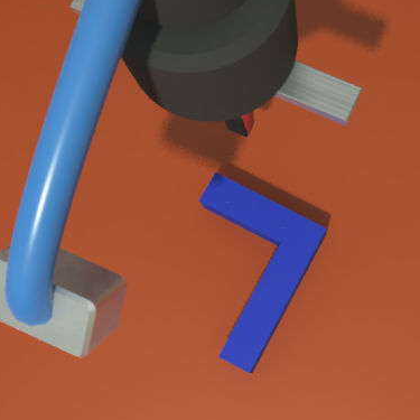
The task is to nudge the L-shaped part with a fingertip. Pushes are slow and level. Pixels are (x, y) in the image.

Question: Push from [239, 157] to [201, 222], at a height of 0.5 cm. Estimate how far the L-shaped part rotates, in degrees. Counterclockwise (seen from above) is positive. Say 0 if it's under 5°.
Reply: 27
